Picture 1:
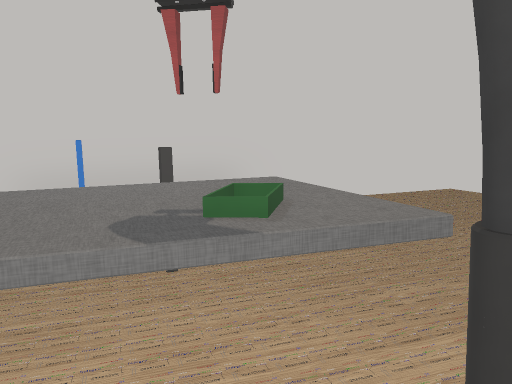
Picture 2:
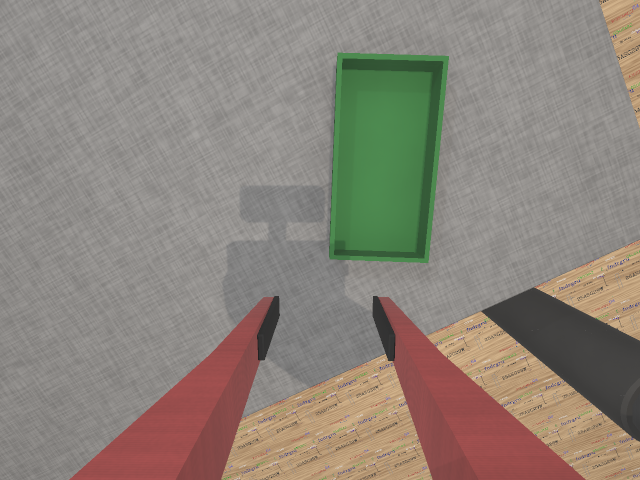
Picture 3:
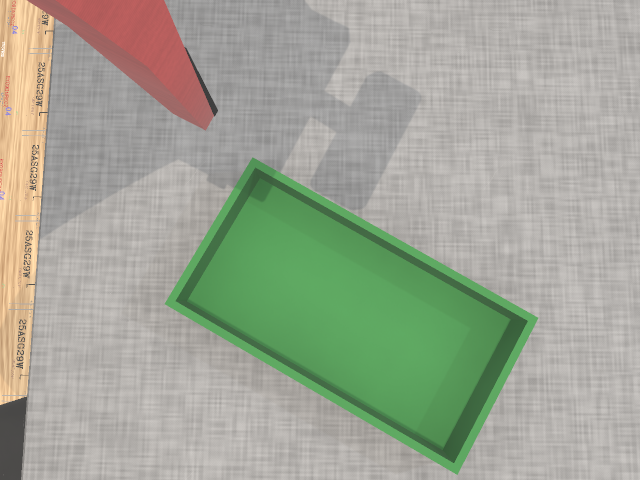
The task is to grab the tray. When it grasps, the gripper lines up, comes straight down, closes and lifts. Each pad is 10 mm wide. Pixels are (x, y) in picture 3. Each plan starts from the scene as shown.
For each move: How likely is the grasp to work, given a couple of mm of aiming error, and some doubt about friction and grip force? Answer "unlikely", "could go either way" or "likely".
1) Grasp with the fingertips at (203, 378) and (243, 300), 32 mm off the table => unlikely
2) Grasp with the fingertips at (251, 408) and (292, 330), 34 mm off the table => unlikely
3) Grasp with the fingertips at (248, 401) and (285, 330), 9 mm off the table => likely
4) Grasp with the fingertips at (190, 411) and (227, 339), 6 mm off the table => unlikely
